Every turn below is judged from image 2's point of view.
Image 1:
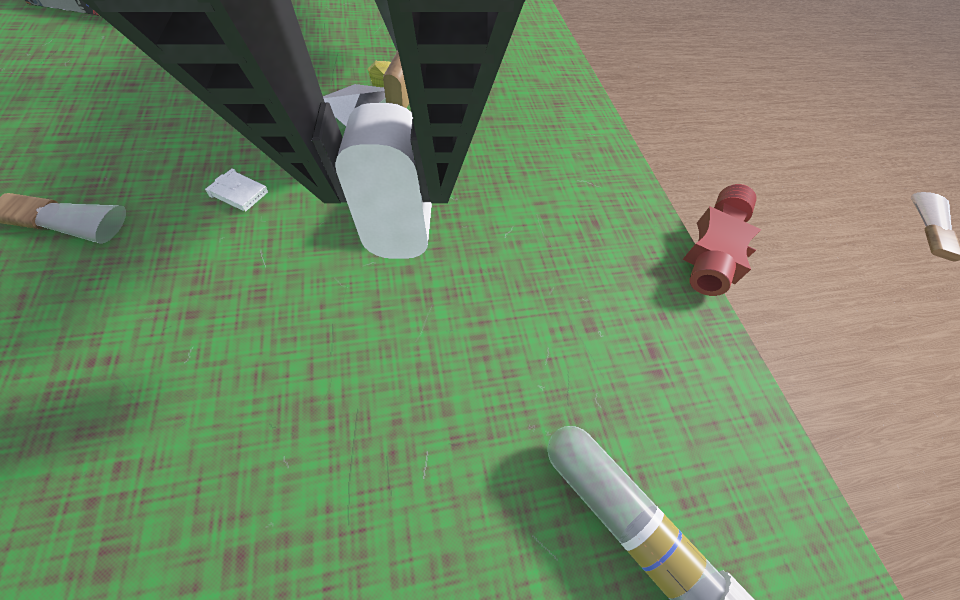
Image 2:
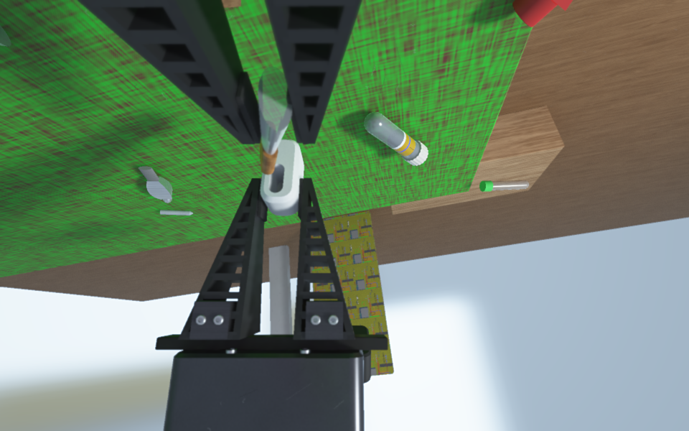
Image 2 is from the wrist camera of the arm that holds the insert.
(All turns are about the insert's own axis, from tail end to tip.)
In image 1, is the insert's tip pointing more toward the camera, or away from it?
Toward
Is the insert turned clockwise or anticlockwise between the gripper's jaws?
Anticlockwise
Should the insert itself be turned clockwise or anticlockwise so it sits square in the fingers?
Clockwise
